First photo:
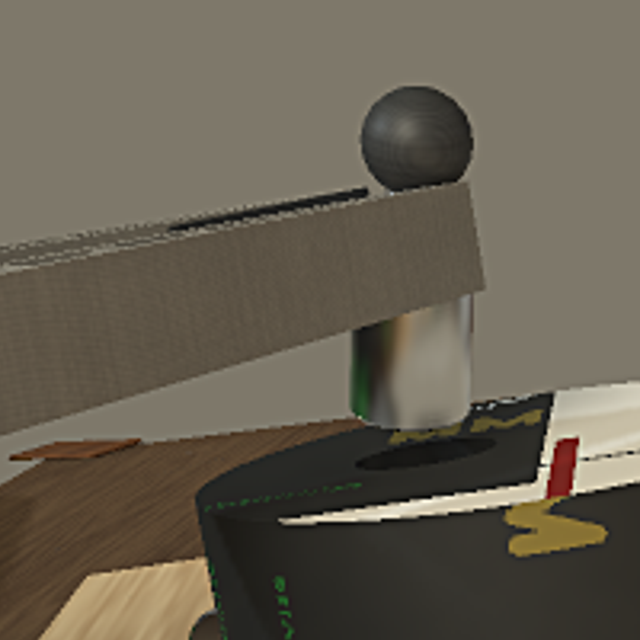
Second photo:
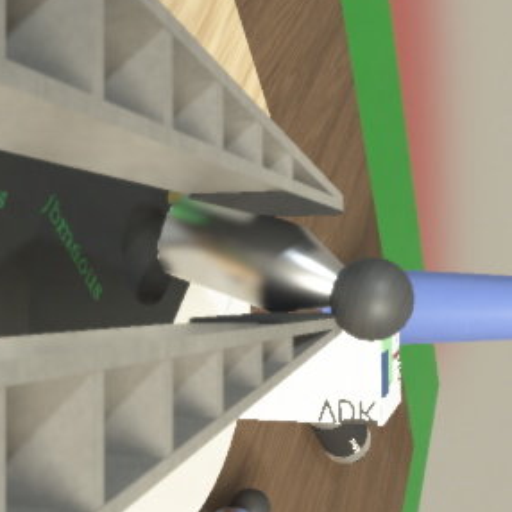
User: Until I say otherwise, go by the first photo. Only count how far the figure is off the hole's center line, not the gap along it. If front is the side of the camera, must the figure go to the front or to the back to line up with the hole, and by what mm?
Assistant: To the front, 4.2 mm.
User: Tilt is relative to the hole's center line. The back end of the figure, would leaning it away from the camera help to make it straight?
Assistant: Yes
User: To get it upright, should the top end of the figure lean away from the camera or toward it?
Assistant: away
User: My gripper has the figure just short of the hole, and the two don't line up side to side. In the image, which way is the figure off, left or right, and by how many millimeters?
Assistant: Left, 1.2 mm
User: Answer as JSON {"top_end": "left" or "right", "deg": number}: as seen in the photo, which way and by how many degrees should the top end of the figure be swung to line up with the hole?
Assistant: {"top_end": "left", "deg": 10}
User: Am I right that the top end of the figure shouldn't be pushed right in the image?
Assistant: Yes
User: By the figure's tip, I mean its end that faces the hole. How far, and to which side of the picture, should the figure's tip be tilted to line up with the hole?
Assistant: 10° to the right
